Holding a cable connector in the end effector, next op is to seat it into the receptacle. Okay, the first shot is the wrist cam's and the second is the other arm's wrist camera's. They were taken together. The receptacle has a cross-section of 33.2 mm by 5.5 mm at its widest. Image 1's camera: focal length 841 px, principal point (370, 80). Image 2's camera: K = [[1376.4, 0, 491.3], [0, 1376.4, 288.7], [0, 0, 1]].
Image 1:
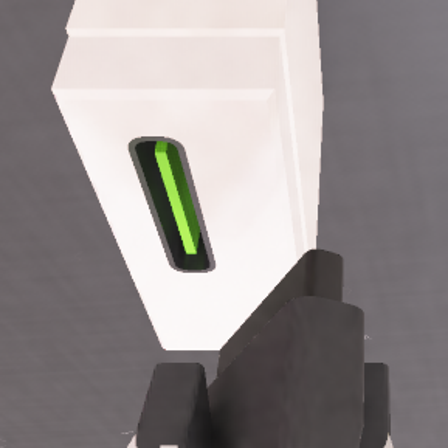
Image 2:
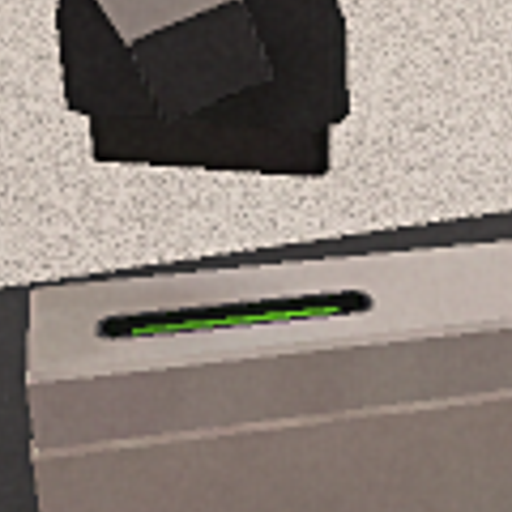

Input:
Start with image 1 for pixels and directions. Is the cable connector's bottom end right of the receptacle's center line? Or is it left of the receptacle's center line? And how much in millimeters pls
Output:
right, 15.1 mm
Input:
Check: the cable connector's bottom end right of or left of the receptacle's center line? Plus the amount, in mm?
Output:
right, 15.1 mm
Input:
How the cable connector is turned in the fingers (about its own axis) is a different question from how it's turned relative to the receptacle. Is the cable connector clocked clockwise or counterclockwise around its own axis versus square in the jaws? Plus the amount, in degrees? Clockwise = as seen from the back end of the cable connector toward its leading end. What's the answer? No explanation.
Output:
clockwise, 27 degrees
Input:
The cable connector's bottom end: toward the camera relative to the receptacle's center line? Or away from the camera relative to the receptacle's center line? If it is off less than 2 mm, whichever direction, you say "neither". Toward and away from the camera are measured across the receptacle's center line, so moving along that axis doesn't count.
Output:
toward
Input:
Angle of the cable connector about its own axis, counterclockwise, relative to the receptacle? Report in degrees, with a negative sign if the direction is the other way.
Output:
-27
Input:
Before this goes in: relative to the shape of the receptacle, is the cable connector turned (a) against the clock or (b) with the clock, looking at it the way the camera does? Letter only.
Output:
b
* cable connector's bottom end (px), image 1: (276, 307)
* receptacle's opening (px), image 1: (176, 212)
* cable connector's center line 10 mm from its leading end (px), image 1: (270, 382)
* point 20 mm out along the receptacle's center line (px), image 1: (152, 345)
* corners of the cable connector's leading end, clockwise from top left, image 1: (310, 245), (347, 255), (249, 357), (216, 351)
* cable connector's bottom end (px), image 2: (211, 164)
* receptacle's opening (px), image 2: (237, 314)
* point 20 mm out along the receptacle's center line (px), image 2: (226, 165)
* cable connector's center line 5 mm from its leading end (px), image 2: (208, 128)
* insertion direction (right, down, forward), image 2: [-0.01, 0.91, 0.41]
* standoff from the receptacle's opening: 15.1 mm
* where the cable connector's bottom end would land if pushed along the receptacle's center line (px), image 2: (219, 268)
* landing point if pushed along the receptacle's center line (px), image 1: (284, 209)
